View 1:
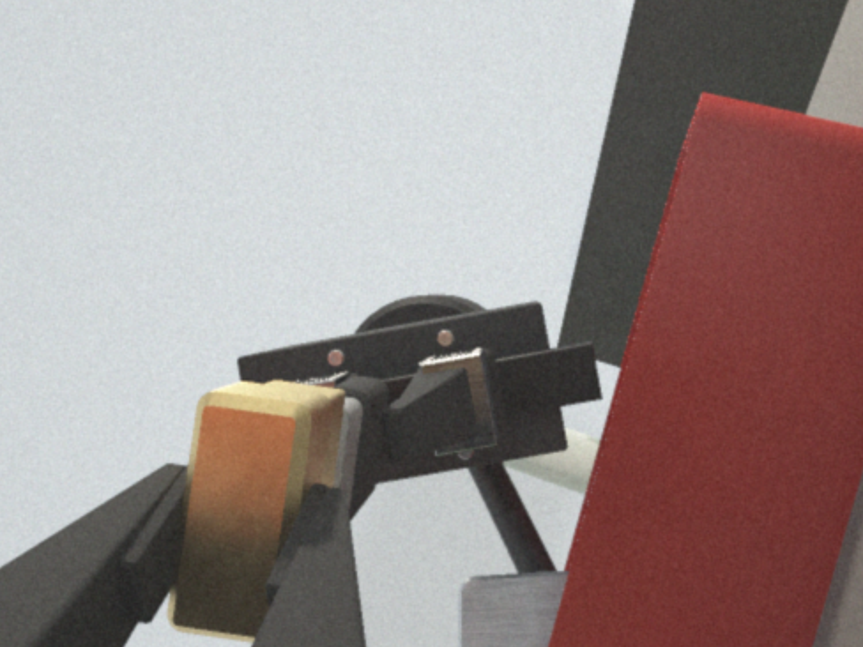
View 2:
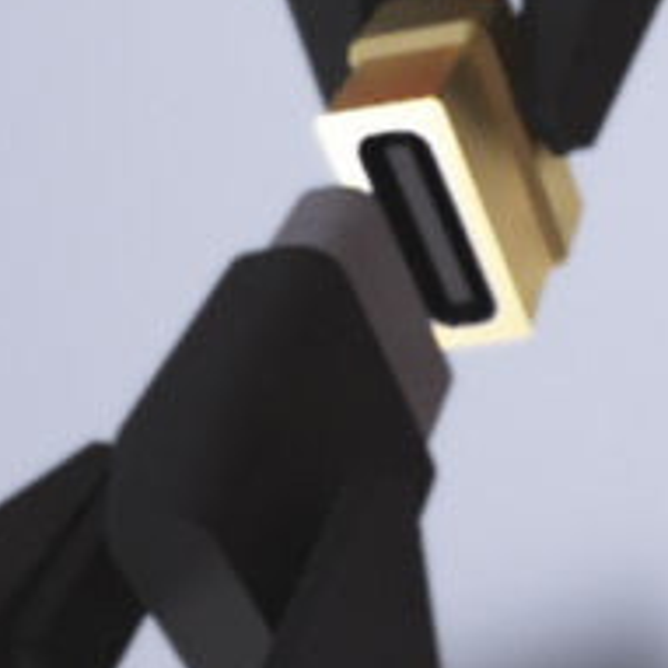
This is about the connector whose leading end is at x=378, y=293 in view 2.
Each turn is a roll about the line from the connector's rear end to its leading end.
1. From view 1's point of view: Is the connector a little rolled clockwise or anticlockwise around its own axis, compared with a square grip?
clockwise

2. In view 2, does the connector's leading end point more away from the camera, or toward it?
away

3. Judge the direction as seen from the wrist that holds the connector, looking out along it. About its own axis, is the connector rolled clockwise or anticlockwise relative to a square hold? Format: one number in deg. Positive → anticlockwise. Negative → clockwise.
18

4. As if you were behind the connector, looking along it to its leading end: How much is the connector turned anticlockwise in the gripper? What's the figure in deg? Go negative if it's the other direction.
18
